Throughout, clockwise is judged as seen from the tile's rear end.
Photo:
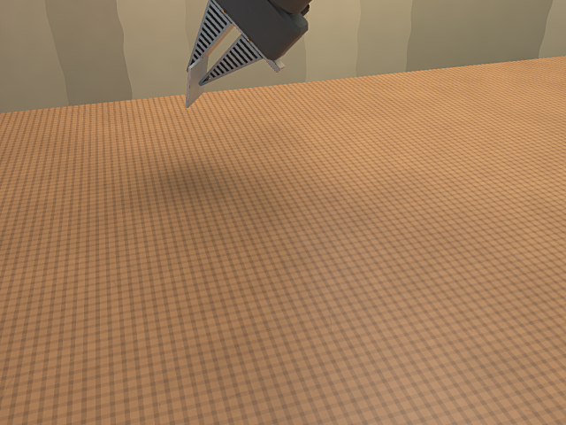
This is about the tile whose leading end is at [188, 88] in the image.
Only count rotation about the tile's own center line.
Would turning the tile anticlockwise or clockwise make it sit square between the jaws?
anticlockwise
